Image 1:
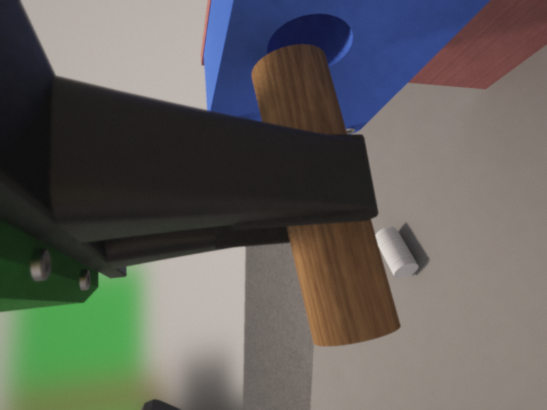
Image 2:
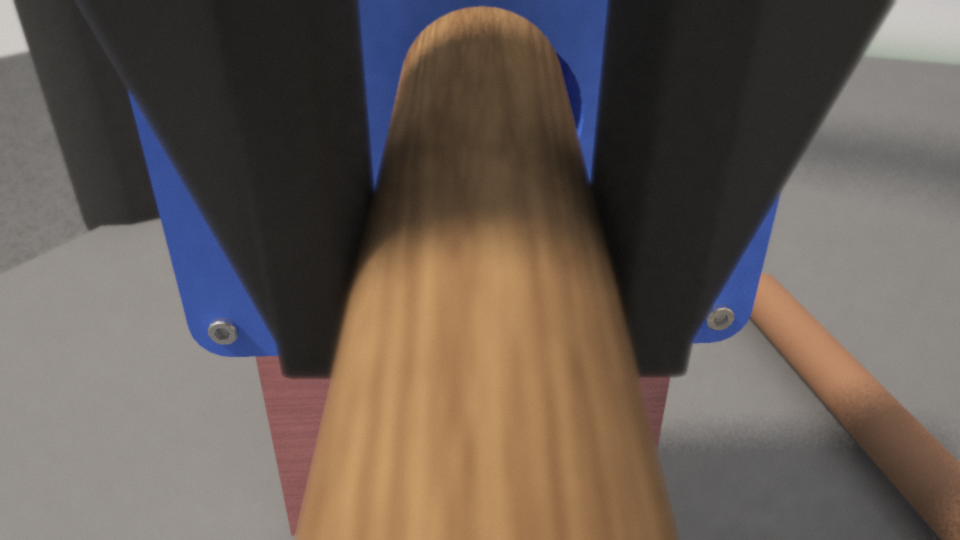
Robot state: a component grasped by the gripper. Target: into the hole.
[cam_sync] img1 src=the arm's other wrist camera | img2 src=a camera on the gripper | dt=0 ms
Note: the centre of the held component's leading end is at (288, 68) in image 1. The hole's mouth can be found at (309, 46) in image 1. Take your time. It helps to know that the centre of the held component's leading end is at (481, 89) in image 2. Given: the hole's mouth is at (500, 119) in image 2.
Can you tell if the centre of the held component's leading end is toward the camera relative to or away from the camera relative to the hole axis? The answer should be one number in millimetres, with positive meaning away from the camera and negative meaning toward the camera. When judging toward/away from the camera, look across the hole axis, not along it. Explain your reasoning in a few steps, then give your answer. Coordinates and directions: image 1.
Image 1: leading end at (288, 68), hole at (309, 46)
Image 2: leading end at (481, 89), hole at (500, 119)
Let g be the gap along the axis, d the offset away from image 1's camera, and s the offset to the right in image 1
s ≈ -6.3 mm
In image 1 it looks 4.2 mm out along the axis: 0.79 g + 0.62 d + 0.02 s = 4.2
In image 2 it looks -1.3 mm across the axis (right is positive): -0.99 d + 0.16 s = -1.3
Solving: g = 5.2 mm, d = 0.3 mm
Answer: 0.3

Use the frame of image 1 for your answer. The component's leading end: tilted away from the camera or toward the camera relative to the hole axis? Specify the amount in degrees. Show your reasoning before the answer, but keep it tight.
If it were straight, the component would be seen about 54° from end-on
It's seen about 60° from end-on
Its rear end leans 60 - 54 = 6° away from the camera, so its leading end points toward the camera
Answer: Toward, 6°

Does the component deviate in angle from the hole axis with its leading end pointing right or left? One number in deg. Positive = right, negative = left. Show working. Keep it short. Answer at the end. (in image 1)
Leading end at (288, 68)
50 mm back along its center line: (335, 252)
If it were straight, that would be at (313, 254)
The difference has a component of 21.9 px right
At about 4.27 px/mm, that's 21.9 / 4.27 = 5.1 mm
Its rear end leans asin(5.1 / 50) = 6° that way, so its leading end points left
Answer: -6
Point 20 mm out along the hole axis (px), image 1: (319, 112)
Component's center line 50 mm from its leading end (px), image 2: (484, 389)
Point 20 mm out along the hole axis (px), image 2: (514, 176)
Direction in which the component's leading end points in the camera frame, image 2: [0.00, -0.61, 0.79]
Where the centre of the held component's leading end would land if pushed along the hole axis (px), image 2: (479, 78)
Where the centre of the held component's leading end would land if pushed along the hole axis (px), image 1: (286, 51)
